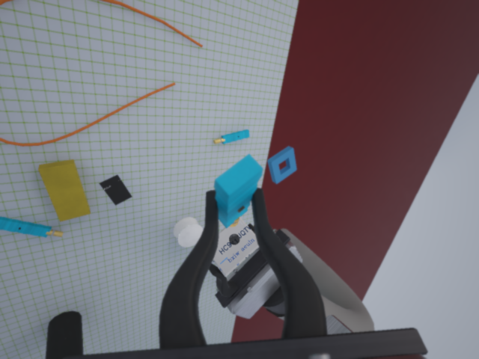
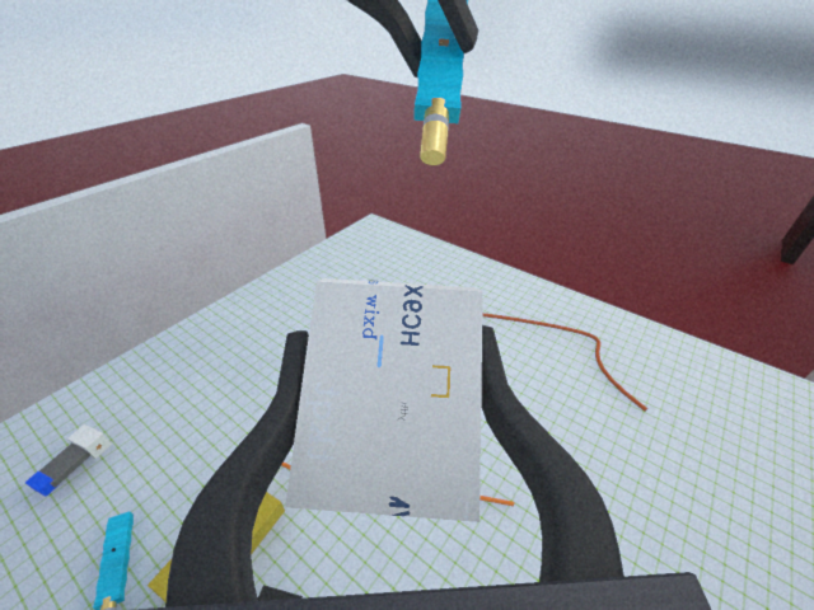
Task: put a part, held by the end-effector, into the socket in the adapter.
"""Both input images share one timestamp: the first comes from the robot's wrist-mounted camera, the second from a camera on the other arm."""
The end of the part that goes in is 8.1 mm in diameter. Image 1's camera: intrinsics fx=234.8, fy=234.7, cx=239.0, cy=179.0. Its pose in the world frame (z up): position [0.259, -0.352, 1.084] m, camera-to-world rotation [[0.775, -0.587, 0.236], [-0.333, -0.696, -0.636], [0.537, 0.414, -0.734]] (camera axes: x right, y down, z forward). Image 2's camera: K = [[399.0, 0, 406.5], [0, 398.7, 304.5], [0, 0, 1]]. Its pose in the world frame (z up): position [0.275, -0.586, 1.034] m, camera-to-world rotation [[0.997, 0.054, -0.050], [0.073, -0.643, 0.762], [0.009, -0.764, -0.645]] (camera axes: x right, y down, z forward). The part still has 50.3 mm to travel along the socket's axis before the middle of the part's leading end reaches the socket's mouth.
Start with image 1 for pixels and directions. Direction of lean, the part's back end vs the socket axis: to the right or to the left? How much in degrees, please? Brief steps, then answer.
Tip at [232, 220]
50 mm back along its center line: [235, 196]
If it were straight, that would be at [230, 197]
The difference has a component of 5.2 px to the right
At about 2.47 px/mm, that's 5.2 / 2.47 = 2.1 mm
Its back end leans asin(2.1 / 50) = 2° that way, so its tip points to the left
Answer: Right, 2°
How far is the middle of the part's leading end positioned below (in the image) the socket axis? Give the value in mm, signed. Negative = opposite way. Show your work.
Tip at [232, 220], socket at [234, 239]
Gap along the axis ≈ 50.3 mm
Pushed straight in, it lands at [232, 232]
Its miss has a component of 7.1 px toward the top of the picture
Scale that way ≈ 1.27 px/mm
Offset = 7.1 / 1.27 = 5.6 mm
Answer: -5.6
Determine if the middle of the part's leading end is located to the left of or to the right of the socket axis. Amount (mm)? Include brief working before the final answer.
Tip at [232, 220], socket at [234, 239]
Gap along the axis ≈ 50.3 mm
Pushed straight in, it lands at [232, 232]
Its miss has a component of 1.8 px to the left
Scale that way ≈ 1.25 px/mm
Offset = 1.8 / 1.25 = 1.4 mm
Answer: Left, 1.4 mm
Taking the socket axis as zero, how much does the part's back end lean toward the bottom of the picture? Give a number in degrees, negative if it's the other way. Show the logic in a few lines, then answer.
Tip at [232, 220]
50 mm back along its center line: [235, 196]
If it were straight, that would be at [230, 197]
The difference has a component of 0.4 px toward the top of the picture
At about 2.38 px/mm, that's 0.4 / 2.38 = 0.2 mm
Its back end leans asin(0.2 / 50) = 0° that way
Answer: 0
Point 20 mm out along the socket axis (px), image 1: [234, 236]
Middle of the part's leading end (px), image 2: [432, 157]
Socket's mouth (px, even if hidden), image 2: [415, 302]
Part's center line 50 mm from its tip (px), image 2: [444, 34]
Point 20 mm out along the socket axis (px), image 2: [419, 236]
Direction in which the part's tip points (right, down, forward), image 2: [-0.10, 0.96, -0.26]
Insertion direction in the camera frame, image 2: [-0.07, 0.96, -0.28]
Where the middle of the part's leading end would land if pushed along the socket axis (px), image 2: [424, 308]
